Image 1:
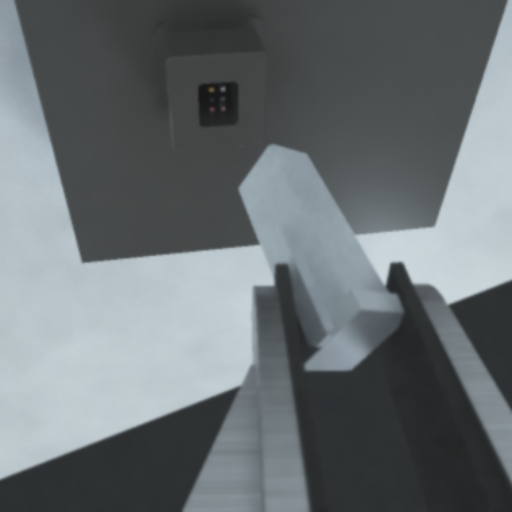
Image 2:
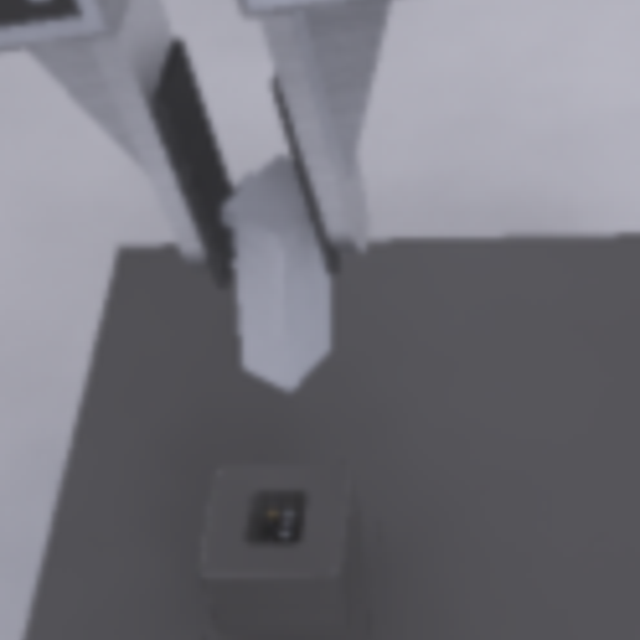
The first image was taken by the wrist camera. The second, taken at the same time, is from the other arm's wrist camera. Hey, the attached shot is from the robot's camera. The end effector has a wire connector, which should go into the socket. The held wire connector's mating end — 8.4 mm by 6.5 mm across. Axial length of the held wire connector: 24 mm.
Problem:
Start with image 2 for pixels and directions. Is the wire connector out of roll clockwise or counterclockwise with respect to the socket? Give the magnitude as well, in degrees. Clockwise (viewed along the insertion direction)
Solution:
29° clockwise
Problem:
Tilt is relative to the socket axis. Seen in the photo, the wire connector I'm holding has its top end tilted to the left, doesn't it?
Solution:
No
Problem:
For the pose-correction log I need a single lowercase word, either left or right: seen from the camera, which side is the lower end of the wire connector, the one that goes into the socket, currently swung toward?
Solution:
left
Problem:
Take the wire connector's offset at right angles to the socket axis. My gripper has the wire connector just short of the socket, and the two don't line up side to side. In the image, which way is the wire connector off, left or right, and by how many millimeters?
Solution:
Right, 5.3 mm
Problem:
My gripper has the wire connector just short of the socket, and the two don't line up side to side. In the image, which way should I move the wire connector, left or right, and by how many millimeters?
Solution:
Left, 5.3 mm
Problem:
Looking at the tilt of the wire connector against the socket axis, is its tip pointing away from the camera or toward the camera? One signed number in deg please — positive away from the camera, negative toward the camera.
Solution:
7
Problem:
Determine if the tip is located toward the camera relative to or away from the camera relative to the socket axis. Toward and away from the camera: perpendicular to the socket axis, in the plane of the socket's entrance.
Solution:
Away
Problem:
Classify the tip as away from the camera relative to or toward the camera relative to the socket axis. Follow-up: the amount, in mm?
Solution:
1.7 mm away
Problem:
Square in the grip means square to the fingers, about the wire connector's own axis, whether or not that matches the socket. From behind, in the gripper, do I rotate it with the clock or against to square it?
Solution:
against
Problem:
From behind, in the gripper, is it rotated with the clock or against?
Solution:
with
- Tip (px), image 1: (272, 171)
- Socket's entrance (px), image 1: (218, 105)
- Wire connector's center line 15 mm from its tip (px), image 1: (318, 265)
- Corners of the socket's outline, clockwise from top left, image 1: (197, 84), (238, 81), (238, 124), (199, 127)
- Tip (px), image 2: (287, 358)
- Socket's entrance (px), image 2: (276, 517)
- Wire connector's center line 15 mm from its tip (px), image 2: (282, 258)
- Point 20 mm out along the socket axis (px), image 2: (246, 392)
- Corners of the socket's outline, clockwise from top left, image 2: (252, 491), (308, 490), (301, 543), (244, 544)
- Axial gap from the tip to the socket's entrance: 22.3 mm
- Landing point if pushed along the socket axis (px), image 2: (317, 498)
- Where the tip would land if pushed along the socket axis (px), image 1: (245, 88)
